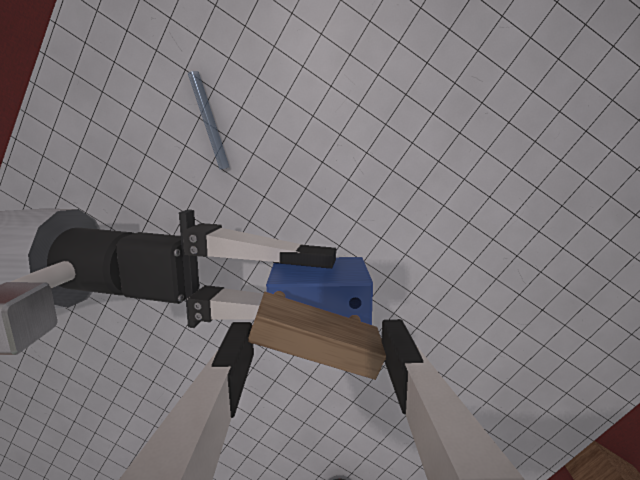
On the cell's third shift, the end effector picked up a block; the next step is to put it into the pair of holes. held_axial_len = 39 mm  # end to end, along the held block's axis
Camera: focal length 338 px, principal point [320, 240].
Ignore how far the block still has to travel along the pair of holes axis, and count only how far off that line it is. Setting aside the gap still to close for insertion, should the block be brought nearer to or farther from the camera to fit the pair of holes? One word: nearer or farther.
farther
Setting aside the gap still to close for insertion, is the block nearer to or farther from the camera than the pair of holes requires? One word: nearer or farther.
nearer
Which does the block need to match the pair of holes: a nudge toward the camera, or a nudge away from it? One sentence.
It needs a nudge away from the camera.
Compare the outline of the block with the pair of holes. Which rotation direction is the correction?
Counterclockwise
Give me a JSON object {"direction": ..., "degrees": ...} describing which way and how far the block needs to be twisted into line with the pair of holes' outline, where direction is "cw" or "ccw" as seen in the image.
{"direction": "ccw", "degrees": 20}
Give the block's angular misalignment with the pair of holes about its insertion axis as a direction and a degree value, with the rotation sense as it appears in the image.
clockwise 20 deg
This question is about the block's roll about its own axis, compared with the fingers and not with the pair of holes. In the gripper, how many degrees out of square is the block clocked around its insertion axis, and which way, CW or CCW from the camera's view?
20° CW
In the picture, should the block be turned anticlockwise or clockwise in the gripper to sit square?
anticlockwise
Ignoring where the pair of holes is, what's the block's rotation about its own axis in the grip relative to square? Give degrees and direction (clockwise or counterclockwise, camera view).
20° clockwise
